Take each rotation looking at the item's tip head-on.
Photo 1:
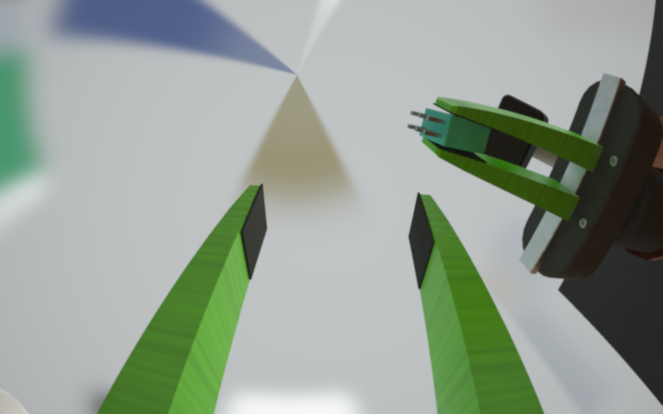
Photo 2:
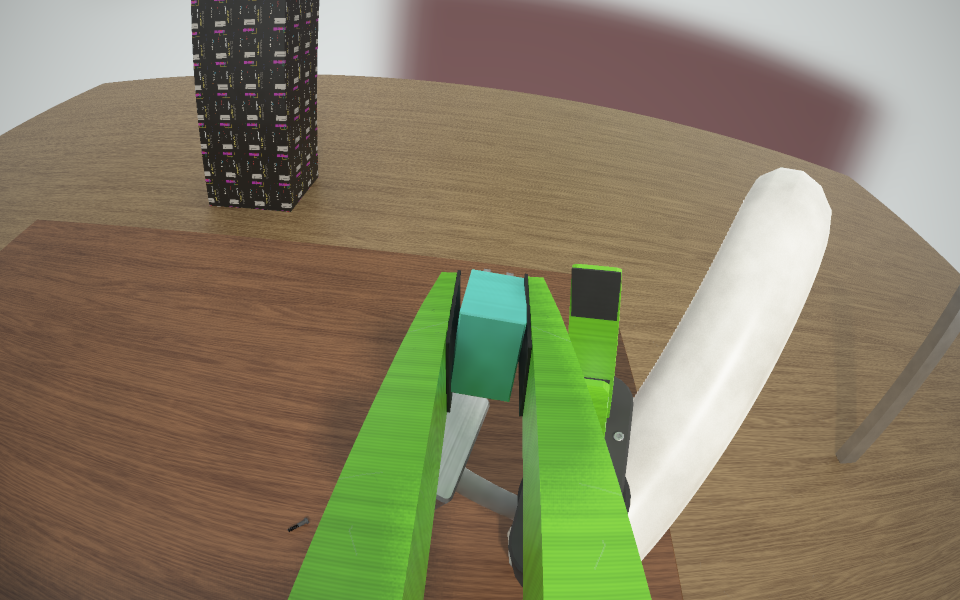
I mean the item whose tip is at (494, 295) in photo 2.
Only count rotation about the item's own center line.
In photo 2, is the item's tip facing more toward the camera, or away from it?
away
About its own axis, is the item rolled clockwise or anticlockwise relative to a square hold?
anticlockwise
